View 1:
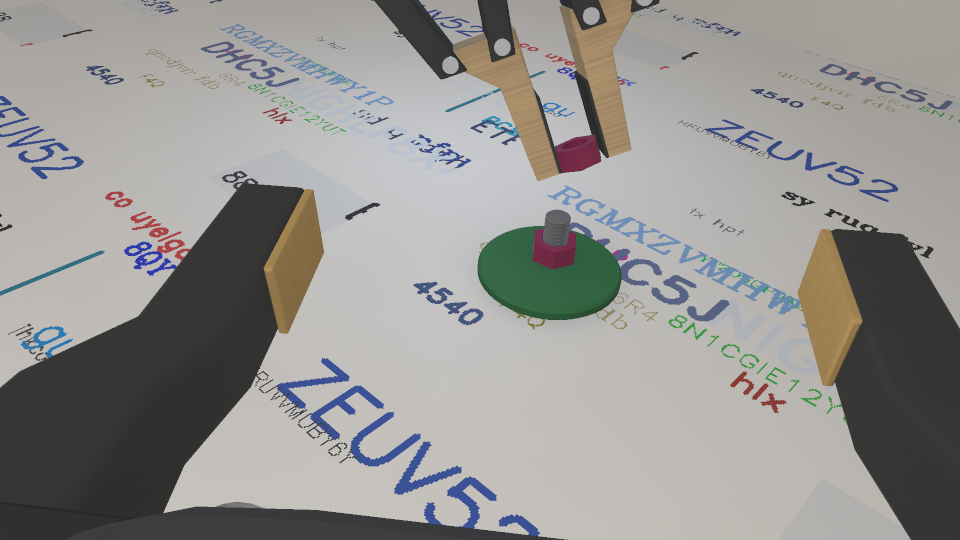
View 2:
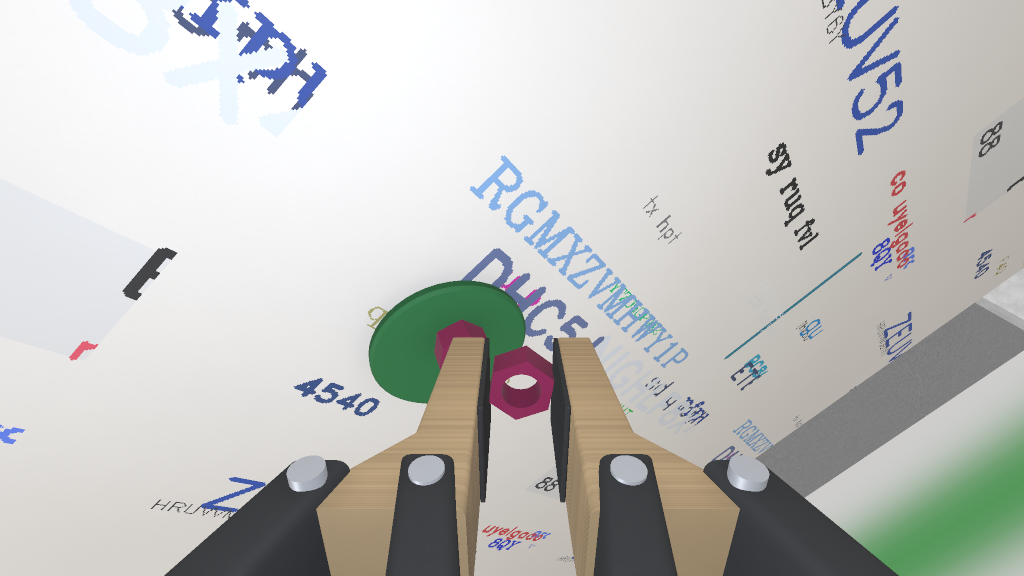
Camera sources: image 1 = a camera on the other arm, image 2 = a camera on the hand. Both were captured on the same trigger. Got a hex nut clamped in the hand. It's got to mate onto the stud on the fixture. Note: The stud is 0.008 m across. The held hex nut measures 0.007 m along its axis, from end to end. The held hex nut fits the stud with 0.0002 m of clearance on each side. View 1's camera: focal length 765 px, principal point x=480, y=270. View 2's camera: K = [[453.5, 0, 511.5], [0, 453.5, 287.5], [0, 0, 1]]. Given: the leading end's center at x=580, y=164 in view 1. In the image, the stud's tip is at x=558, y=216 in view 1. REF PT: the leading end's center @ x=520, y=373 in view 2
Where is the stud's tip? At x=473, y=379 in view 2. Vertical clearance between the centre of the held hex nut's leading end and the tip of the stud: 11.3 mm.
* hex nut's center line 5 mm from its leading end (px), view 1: x=576, y=149
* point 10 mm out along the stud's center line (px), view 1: x=562, y=187
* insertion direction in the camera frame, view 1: [-0.05, 0.79, 0.61]
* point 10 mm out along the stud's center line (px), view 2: x=485, y=410
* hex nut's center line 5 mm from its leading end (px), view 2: x=521, y=386
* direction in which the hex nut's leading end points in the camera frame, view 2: [0.00, -0.38, 0.92]
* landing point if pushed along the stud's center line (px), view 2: x=504, y=339
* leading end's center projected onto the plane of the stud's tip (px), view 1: x=576, y=195
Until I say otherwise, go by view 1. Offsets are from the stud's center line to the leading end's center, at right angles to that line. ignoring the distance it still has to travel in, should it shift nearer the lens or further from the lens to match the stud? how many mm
nearer the lens, 13.4 mm
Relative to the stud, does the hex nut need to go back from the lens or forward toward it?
Forward toward the lens, 13.4 mm.
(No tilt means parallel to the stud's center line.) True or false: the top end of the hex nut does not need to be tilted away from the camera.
True
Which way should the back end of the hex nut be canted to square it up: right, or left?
It should be canted right.
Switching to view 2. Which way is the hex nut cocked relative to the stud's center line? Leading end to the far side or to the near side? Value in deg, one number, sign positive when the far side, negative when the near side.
21.7
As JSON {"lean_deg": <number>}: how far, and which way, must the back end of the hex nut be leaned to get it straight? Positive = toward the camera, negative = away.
{"lean_deg": -21.7}
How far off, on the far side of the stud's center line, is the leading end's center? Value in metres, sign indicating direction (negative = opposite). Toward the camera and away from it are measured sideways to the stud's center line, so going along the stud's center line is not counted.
-0.0092
